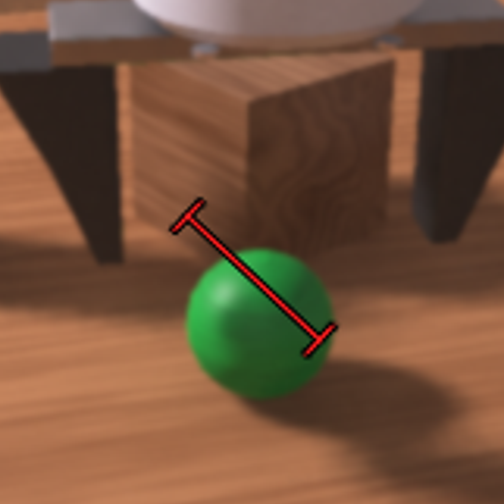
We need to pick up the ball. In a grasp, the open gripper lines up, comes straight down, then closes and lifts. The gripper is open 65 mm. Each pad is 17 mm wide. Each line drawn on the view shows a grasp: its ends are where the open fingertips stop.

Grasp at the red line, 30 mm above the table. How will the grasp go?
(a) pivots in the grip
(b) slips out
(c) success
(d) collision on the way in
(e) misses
b
